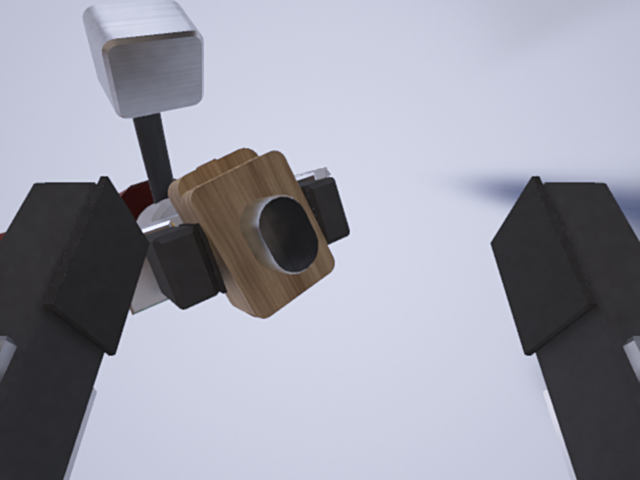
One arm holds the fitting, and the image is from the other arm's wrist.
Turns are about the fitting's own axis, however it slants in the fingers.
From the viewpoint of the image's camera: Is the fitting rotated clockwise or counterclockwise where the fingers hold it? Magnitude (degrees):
9° counterclockwise
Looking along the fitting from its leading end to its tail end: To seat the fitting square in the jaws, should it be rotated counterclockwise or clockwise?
clockwise
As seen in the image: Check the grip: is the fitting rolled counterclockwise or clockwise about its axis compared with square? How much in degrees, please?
9° counterclockwise
